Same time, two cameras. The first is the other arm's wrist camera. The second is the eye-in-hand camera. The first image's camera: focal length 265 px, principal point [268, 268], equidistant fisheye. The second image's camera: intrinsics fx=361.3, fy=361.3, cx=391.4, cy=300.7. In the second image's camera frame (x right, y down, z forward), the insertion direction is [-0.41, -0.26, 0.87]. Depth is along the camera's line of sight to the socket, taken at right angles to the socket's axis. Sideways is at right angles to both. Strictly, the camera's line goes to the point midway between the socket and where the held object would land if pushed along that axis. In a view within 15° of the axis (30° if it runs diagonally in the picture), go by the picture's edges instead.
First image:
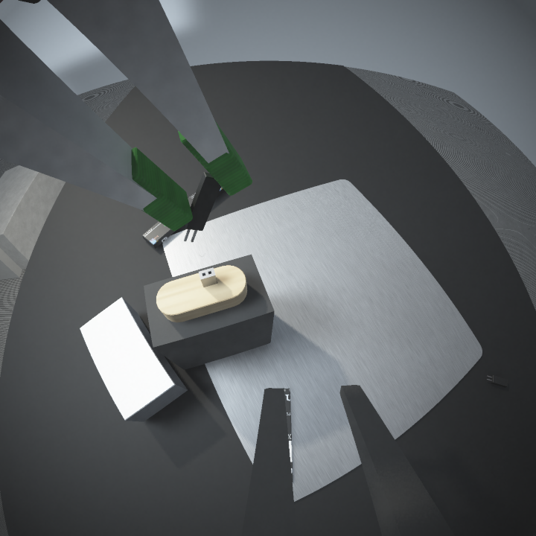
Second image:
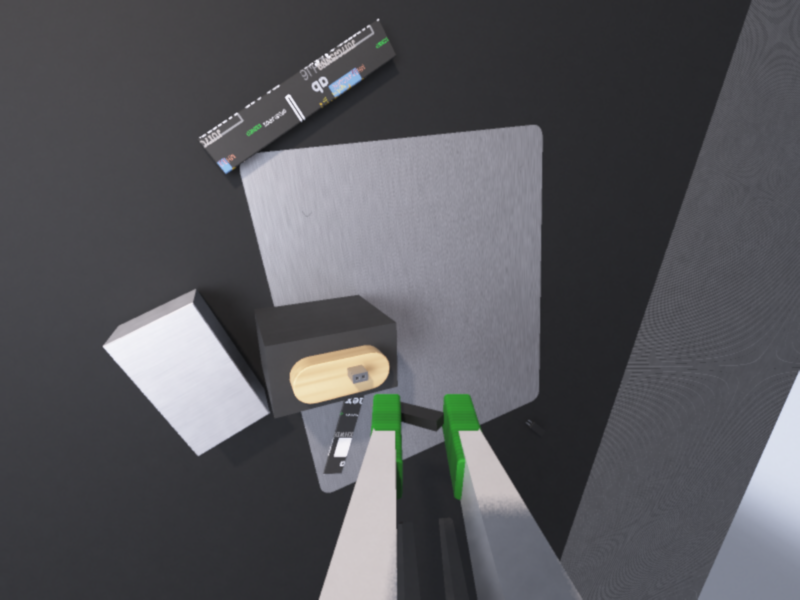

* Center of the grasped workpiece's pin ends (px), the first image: [188, 241]
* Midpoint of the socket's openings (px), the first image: [206, 273]
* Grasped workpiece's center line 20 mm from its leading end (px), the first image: [201, 206]
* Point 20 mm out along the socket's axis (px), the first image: [200, 252]
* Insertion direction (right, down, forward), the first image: [-0.02, 0.53, 0.84]
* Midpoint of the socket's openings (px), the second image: [360, 377]
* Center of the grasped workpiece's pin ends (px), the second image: [373, 404]
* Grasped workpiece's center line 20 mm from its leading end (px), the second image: [409, 413]
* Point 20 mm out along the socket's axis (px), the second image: [374, 395]
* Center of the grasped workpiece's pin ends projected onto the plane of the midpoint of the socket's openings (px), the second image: [353, 376]
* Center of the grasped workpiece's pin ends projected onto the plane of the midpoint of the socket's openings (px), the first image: [199, 273]

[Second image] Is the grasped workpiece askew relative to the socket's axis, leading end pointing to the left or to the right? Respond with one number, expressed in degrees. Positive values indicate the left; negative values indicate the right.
29.8

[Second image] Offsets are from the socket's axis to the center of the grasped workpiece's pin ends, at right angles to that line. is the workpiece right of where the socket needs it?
no

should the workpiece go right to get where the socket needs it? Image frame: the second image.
yes

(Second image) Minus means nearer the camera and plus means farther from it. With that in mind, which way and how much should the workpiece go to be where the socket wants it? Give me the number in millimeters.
+3.3 mm

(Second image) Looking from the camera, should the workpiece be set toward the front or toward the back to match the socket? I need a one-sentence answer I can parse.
It should be set toward the back.

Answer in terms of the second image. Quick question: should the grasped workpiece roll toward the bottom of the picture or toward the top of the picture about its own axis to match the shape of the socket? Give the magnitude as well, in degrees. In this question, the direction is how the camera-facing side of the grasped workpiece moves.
Unclear from this view: somewhere between 8.0 degrees up and 26.0 degrees down. I'd look again from closer, or from another side.

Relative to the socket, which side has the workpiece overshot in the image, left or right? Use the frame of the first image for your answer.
Left

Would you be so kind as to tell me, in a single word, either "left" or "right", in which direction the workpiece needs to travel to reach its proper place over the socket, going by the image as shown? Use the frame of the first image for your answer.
right
